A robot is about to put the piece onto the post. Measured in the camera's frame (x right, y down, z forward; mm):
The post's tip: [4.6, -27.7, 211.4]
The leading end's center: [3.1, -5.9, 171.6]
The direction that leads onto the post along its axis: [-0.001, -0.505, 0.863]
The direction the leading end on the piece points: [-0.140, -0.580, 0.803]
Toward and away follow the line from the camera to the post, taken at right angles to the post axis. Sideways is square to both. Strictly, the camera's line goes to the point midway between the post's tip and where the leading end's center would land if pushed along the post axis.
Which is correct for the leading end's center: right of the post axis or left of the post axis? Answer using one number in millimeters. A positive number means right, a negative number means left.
-1.5

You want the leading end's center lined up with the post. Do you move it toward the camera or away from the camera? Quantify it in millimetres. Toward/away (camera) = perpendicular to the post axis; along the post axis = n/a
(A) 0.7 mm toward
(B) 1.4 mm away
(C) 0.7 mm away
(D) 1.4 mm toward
B

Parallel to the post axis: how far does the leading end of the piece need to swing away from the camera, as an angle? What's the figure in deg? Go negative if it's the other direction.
6

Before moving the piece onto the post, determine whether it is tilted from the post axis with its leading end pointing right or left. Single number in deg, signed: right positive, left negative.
-8
